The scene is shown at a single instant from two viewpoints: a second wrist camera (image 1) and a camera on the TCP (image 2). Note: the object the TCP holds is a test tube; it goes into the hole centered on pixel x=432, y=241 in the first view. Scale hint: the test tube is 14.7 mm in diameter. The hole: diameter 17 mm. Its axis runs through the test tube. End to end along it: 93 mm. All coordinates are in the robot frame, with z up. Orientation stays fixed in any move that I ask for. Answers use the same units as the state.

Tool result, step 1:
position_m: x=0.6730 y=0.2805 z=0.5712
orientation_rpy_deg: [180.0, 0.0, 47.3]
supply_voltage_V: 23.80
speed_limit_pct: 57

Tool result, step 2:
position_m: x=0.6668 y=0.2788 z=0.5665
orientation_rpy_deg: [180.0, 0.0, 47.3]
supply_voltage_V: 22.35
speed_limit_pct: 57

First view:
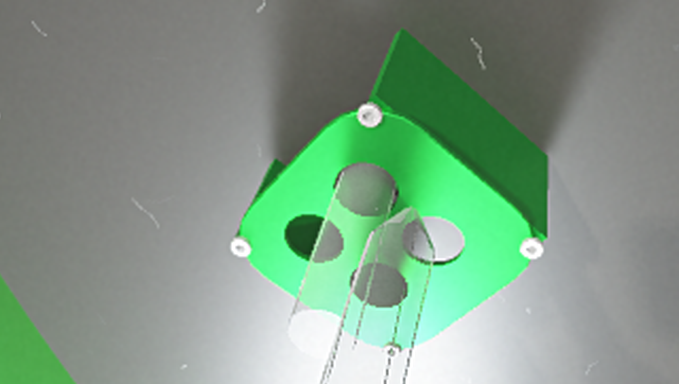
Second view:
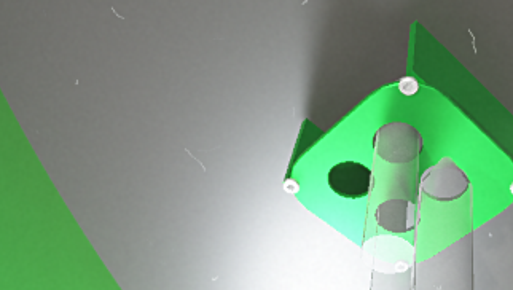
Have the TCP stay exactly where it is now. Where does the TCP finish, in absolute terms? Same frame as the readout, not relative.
x=0.6668 y=0.2788 z=0.5665
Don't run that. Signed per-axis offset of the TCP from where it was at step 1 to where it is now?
x=-0.0062 y=-0.0017 z=-0.0047
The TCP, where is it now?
x=0.6668 y=0.2788 z=0.5665
